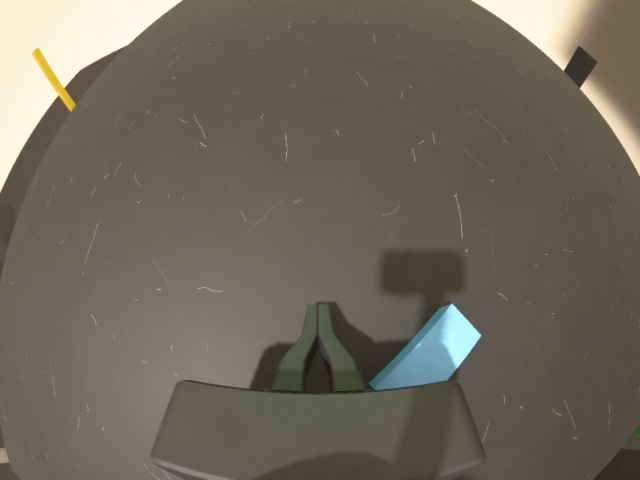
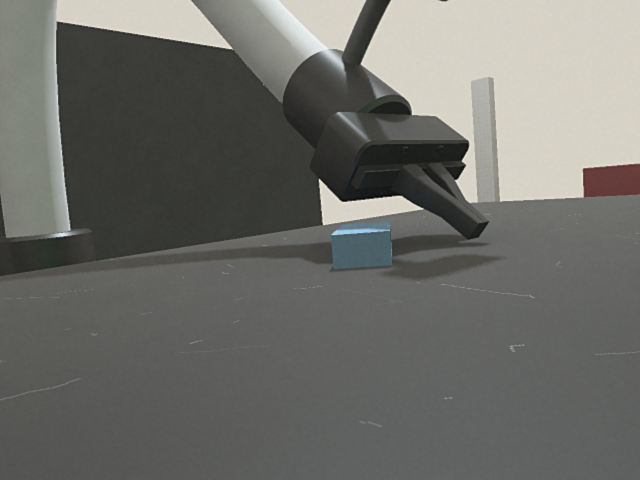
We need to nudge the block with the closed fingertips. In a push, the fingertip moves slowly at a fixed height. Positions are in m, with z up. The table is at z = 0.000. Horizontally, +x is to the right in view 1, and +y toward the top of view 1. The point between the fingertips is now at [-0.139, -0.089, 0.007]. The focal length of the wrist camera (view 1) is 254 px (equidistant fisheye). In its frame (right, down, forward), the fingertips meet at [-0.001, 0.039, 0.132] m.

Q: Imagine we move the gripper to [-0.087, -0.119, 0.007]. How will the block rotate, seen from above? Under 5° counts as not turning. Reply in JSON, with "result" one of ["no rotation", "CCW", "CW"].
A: {"result": "CCW"}

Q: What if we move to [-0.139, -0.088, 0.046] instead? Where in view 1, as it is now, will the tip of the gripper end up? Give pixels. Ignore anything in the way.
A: [318, 298]

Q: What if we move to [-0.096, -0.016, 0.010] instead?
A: [385, 194]
